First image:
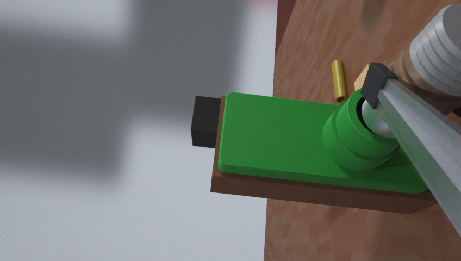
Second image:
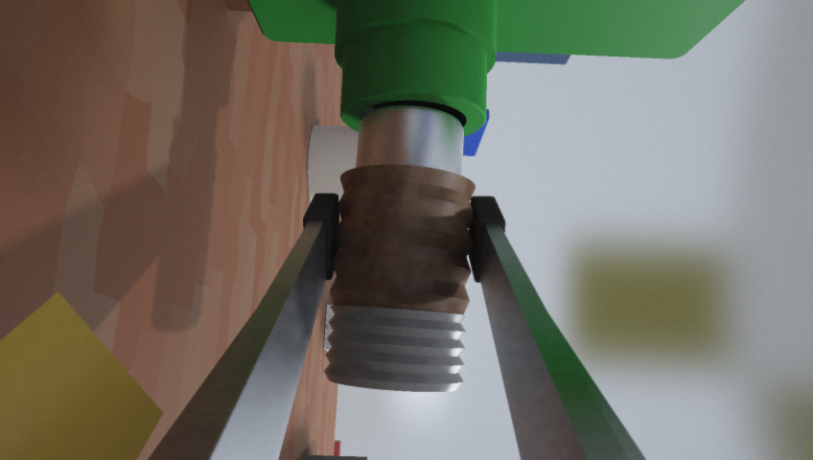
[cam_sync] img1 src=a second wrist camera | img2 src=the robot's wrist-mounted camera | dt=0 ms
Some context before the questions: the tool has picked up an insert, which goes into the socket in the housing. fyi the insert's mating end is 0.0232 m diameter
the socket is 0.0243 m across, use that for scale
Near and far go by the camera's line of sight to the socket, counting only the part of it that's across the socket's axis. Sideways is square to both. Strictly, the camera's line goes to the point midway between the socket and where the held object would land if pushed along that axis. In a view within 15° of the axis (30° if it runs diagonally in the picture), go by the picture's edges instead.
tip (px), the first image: (384, 116)
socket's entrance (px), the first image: (380, 114)
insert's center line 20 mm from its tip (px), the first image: (411, 94)
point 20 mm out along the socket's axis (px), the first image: (404, 90)
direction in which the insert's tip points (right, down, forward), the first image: [-0.12, 0.44, 0.89]
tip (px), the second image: (412, 125)
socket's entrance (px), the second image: (412, 120)
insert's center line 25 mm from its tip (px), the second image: (404, 236)
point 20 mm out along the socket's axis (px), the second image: (410, 207)
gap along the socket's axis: 2.0 mm
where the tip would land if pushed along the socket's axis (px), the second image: (412, 116)
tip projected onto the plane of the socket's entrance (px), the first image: (382, 119)
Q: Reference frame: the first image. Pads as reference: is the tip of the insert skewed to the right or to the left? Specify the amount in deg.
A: 3 degrees left
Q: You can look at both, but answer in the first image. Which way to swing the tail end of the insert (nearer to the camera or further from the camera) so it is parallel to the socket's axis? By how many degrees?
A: 1 degree nearer
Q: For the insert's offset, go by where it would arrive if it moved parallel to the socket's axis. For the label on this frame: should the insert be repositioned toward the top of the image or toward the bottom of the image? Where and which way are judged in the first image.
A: Top
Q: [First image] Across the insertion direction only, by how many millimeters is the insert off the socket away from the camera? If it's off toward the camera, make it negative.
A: -1.8 mm
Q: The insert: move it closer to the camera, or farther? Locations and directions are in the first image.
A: Farther
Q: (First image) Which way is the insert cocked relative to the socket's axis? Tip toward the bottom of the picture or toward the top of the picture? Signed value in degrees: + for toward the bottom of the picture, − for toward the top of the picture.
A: -2
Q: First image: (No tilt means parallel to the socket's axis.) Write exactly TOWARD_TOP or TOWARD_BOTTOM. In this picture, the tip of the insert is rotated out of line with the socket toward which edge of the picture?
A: TOWARD_TOP
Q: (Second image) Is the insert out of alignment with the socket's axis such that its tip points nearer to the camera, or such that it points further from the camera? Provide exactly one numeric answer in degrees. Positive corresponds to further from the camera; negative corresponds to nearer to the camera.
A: 1
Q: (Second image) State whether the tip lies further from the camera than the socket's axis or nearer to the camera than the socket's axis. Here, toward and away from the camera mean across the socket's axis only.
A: nearer
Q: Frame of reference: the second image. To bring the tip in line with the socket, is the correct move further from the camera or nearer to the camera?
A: further
